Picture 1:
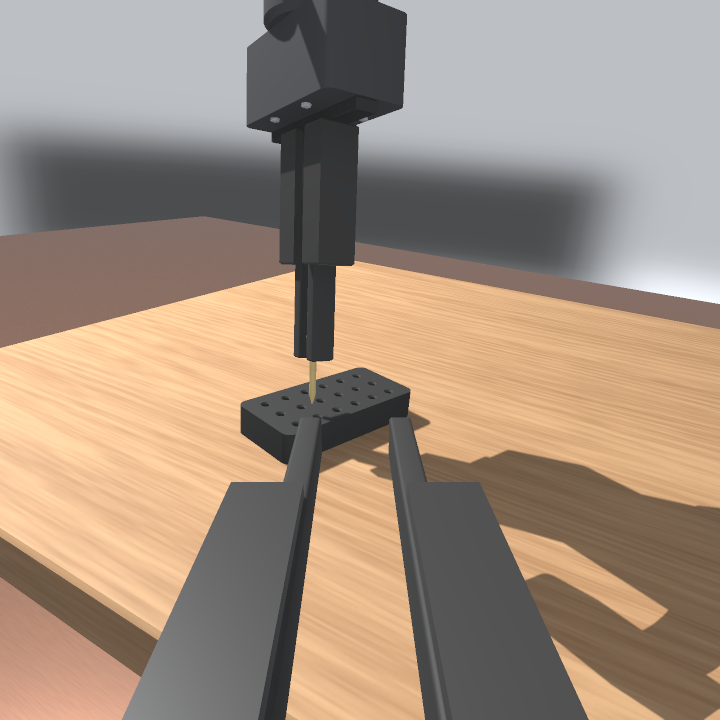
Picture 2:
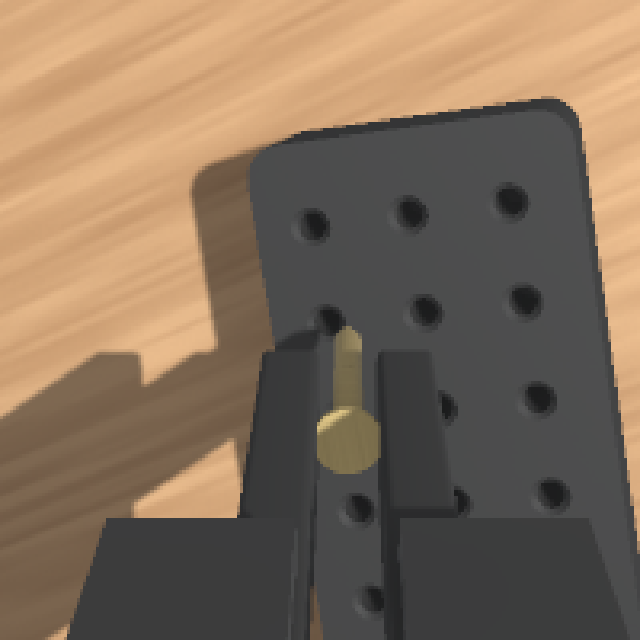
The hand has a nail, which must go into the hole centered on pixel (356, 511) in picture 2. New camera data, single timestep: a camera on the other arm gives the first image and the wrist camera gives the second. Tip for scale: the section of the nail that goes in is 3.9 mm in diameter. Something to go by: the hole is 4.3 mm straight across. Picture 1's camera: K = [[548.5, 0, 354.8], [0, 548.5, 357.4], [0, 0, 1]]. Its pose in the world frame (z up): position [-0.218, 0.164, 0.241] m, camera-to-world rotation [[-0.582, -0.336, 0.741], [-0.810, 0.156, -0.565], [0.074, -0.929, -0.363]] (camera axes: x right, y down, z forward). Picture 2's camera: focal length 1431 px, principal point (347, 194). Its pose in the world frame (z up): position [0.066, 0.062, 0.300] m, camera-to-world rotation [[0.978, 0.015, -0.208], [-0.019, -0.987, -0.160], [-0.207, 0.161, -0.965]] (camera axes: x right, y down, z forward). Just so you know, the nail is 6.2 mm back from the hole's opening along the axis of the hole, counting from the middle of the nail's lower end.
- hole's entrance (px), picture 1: (355, 403)

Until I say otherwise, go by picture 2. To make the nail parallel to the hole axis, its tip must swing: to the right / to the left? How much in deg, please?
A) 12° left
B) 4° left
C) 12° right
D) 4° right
C
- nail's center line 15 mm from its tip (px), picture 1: (312, 378)
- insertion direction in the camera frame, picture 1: [-0.07, 0.93, 0.36]
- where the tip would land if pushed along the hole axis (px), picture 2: (356, 317)
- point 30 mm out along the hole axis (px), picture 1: (358, 357)

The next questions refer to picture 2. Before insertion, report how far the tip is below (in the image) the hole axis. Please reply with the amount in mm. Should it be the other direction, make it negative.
-31

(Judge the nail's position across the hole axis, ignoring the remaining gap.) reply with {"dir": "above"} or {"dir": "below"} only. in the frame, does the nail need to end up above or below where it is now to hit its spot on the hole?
{"dir": "below"}
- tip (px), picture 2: (347, 327)
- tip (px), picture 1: (312, 404)
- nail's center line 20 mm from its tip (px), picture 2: (347, 379)
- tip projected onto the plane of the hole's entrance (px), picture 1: (311, 413)

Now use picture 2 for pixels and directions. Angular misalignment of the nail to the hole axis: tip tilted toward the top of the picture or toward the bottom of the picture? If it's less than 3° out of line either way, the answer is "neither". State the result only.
up
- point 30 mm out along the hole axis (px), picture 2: (312, 594)
